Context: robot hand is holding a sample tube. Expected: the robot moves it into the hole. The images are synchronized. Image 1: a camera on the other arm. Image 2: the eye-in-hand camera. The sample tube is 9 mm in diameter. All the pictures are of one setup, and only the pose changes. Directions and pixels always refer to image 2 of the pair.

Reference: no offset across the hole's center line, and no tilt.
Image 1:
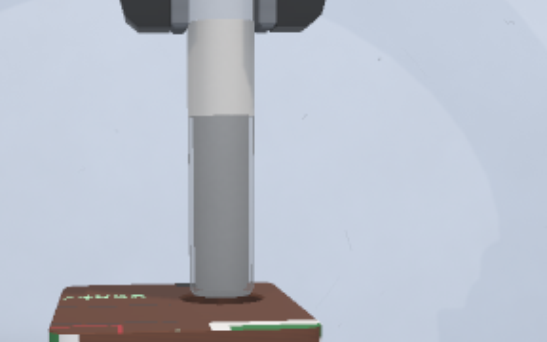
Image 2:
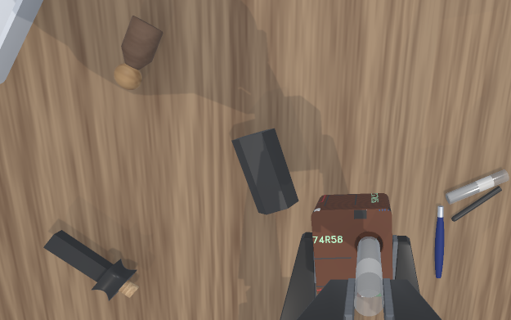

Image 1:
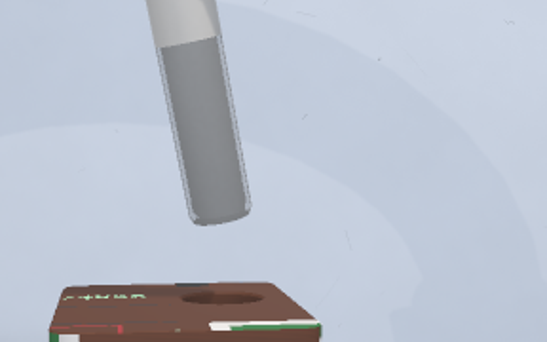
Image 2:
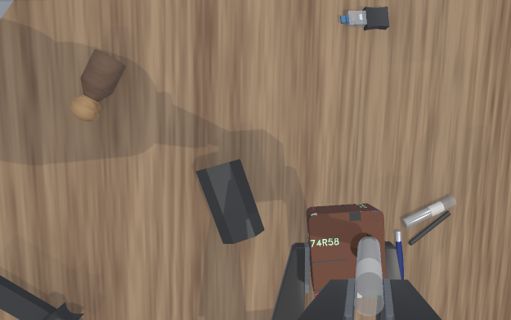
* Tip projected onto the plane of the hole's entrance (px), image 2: x=364, y=240

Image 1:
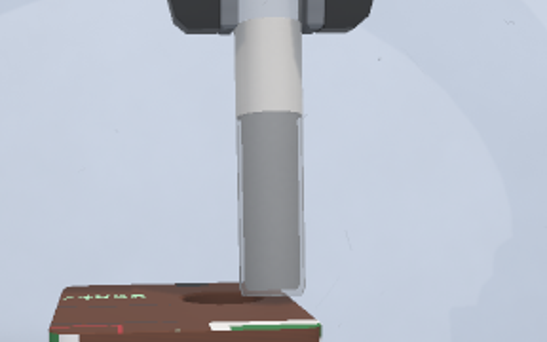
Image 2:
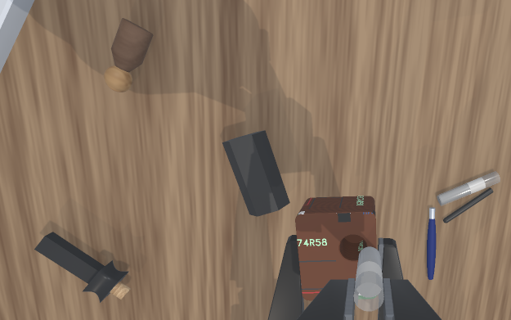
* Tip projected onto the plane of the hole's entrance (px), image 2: x=369, y=256
